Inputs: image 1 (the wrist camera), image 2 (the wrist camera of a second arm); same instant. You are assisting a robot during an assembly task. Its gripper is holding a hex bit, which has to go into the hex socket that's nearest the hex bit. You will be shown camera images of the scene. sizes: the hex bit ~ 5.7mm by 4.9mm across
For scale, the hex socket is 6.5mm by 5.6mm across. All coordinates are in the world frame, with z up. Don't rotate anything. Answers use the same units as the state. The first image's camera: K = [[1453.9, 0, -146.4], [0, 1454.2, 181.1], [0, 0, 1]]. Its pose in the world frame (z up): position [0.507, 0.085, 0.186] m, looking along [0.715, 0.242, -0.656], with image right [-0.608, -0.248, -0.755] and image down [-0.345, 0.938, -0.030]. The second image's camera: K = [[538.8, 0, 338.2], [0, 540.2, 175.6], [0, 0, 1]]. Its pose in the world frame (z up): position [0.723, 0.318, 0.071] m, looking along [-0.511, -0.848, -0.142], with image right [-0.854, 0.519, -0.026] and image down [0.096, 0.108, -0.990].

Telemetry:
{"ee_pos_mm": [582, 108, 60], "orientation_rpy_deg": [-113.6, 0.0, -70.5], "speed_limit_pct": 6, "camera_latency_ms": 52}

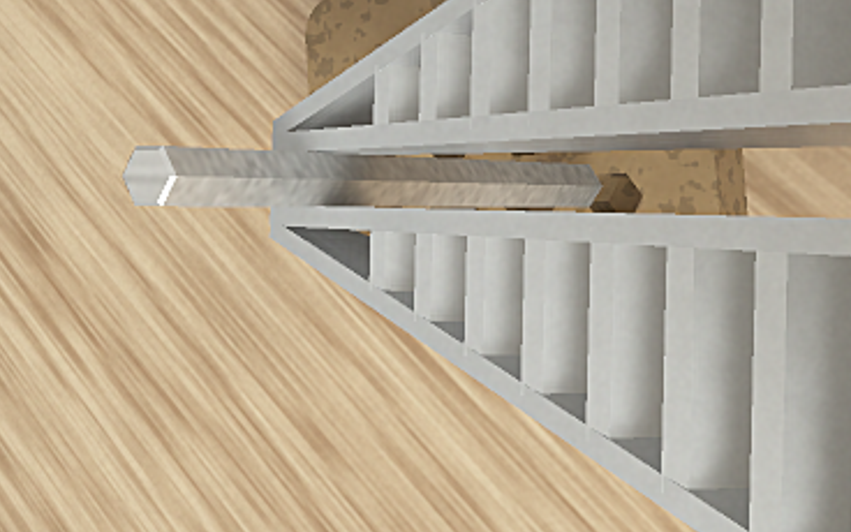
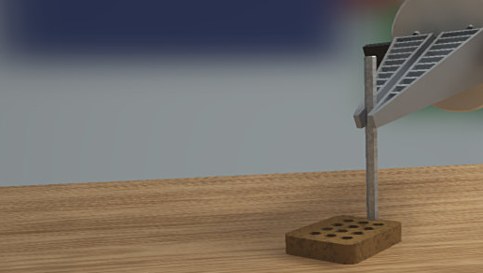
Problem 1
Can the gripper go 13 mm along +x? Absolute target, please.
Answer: [595, 108, 60]
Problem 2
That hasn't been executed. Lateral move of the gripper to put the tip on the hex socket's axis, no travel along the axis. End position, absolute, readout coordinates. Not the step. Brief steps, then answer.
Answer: Now at [582, 108, 60]
Move by [-3, 0, 0]
x: 582 - 3 = 579
y: 108 + 0 = 108
z: 60 + 0 = 60
Answer: [579, 108, 60]
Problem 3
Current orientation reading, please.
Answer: [-113.6, 0.0, -70.5]
